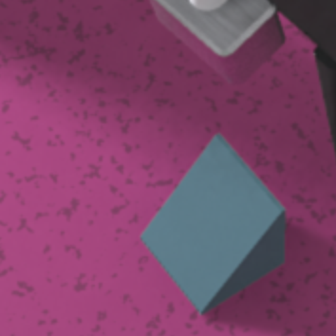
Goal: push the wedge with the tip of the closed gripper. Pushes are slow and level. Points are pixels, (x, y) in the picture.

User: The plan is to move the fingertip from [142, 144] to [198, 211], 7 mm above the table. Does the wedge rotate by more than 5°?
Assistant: No.
